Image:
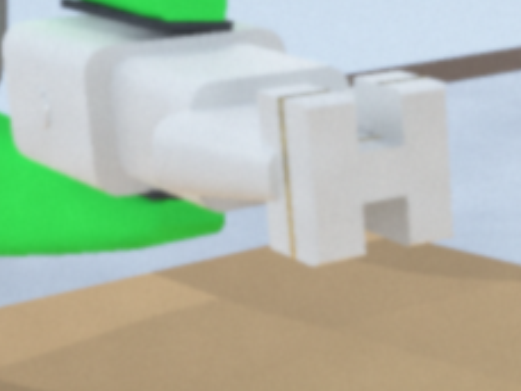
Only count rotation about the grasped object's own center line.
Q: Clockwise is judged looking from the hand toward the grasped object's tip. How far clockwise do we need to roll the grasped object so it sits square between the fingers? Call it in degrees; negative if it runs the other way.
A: -7
